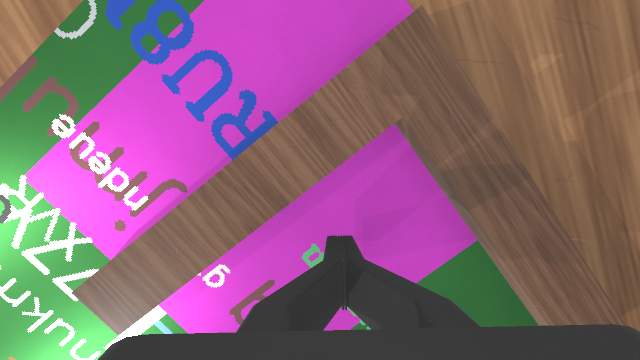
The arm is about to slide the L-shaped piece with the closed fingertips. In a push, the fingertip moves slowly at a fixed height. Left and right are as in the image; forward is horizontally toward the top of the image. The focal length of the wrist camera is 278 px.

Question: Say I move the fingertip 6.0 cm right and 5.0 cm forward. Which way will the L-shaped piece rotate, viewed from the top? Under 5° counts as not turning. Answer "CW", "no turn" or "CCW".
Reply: no turn
